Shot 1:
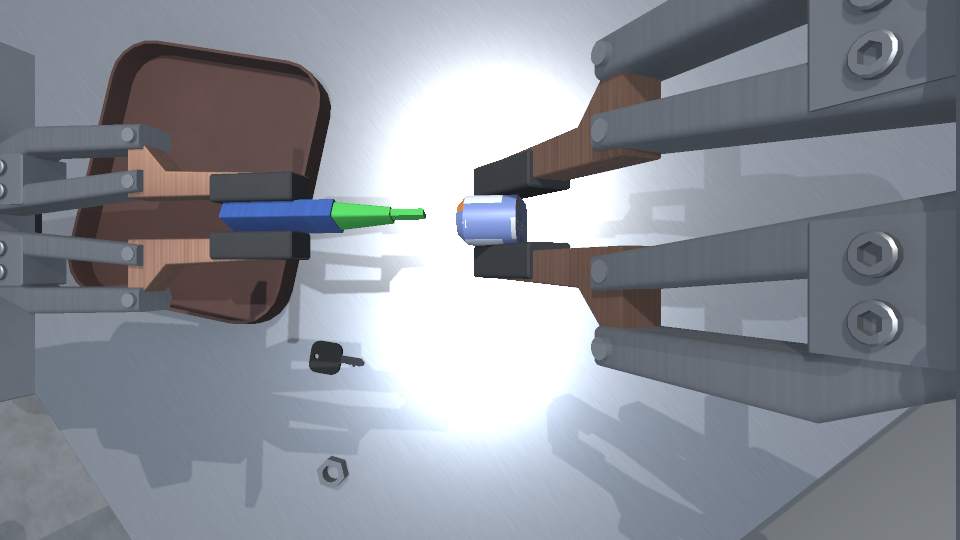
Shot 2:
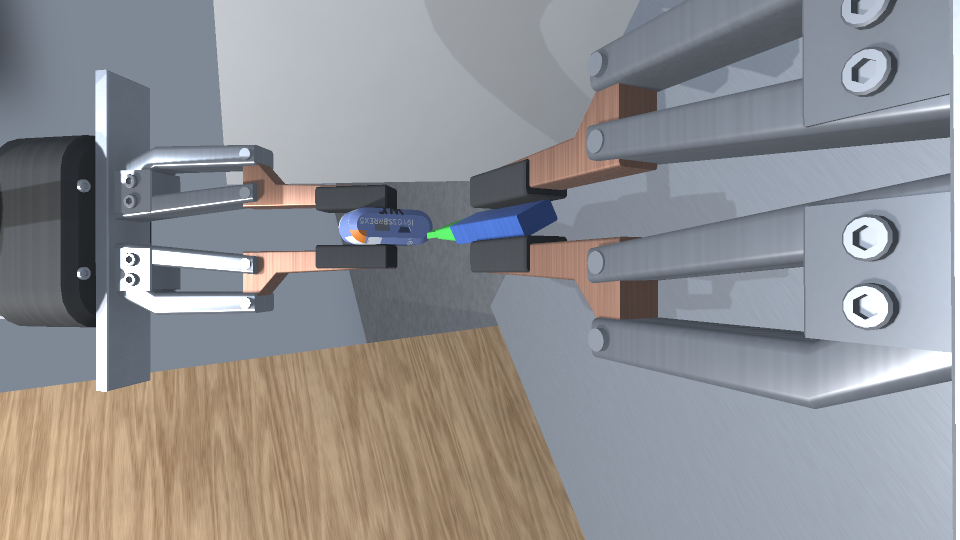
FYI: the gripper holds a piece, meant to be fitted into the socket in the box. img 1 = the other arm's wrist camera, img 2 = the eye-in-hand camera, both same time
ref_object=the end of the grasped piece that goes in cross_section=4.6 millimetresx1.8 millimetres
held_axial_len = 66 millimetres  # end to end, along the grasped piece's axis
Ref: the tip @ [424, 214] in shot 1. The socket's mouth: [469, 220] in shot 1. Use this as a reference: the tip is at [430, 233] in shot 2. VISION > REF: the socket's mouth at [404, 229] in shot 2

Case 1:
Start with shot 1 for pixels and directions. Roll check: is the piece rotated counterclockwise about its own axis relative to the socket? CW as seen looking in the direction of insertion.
Yes
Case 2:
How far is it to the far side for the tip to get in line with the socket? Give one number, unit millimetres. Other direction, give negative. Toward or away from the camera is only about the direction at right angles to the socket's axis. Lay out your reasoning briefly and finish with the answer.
Shot 1: tip at [424, 214], socket at [469, 220]
Shot 2: tip at [430, 233], socket at [404, 229]
Let g be the gap along the axis, d the offset away from shot 1's camera, and s the offset downward in shot 1
s ≈ -2.0 mm
In shot 1 it looks 13.8 mm out along the axis: 0.98 g - 0.2 d = 13.8
In shot 2 it looks 8.7 mm out along the axis: 0.37 g + 0.89 d + 0.27 s = 8.7
Solving: g = 14.9 mm, d = 4.2 mm
Answer: -4.2
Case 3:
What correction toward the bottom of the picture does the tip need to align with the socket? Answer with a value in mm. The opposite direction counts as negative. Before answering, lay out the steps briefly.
Tip at [424, 214], socket at [469, 220]
Gap along the axis ≈ 14.9 mm
Pushed straight in, it lands at [472, 213]
Its miss has a component of 6.6 px toward the top of the picture
Scale that way ≈ 3.36 px/mm
Offset = 6.6 / 3.36 = 2.0 mm
Answer: +2.0
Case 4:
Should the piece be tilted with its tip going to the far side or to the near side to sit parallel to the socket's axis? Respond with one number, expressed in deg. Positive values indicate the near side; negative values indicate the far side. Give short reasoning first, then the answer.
Tip at [424, 214]
50 mm back along its center line: [274, 217]
If it were straight, that would be at [274, 217]
The difference has a component of 0.0 px to the near side
At about 1.66 px/mm, that's 0.0 / 1.66 = 0.0 mm
Its rear end leans asin(0.0 / 50) = 0° that way
Answer: 0
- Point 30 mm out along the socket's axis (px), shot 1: [372, 222]
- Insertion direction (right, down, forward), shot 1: [0.98, 0.00, -0.18]
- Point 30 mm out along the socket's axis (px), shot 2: [438, 223]
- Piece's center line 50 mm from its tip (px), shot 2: [504, 222]
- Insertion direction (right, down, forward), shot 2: [-0.48, 0.00, 0.88]
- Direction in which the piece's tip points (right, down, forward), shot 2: [-0.48, 0.00, 0.88]
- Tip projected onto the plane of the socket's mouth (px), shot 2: [414, 236]
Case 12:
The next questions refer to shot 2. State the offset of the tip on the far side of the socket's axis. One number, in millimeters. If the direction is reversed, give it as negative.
+3.5
